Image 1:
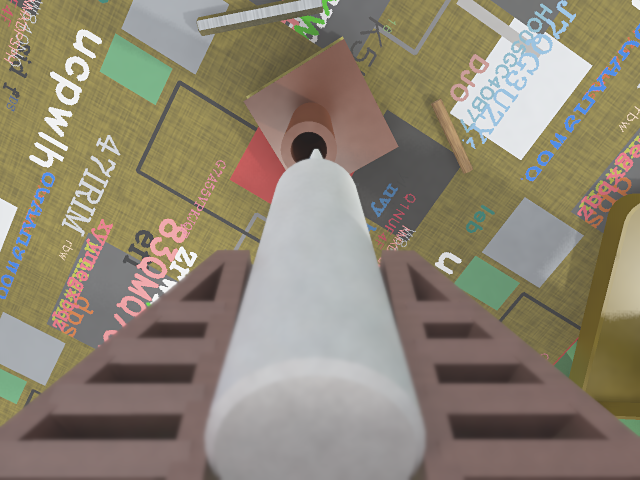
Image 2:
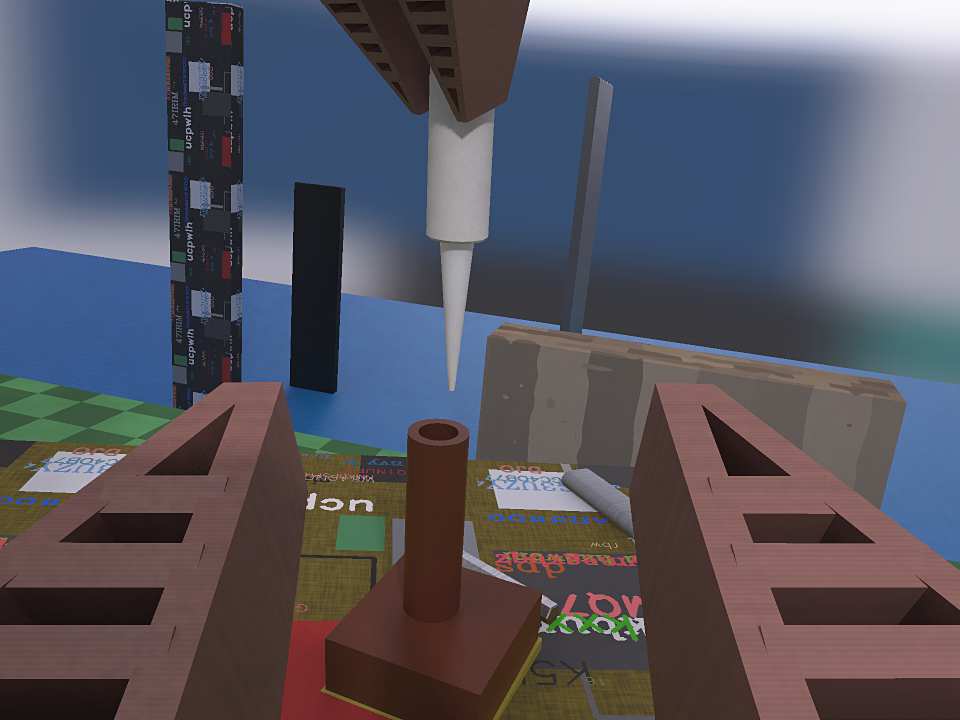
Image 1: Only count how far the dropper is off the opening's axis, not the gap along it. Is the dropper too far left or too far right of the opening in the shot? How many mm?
Right, 3 mm
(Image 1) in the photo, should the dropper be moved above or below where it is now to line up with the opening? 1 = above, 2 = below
2
